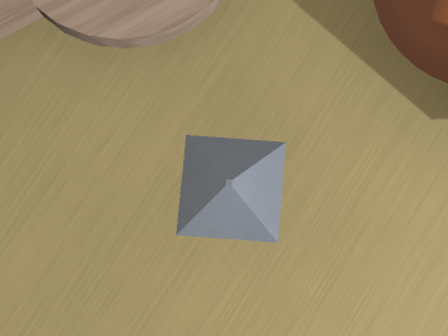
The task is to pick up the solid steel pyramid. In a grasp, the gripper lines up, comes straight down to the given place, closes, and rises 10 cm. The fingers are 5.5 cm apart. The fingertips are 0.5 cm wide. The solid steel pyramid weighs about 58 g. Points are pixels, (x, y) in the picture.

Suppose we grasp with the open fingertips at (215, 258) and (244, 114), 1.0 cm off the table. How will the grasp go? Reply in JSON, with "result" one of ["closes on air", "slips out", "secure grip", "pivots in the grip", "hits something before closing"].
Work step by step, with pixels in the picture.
Way in: clear.
The fingers overlap it by 0.4 cm from their tips.
They meet a corner or a slope.
That's too steep for friction to hold.
Answer: {"result": "slips out"}
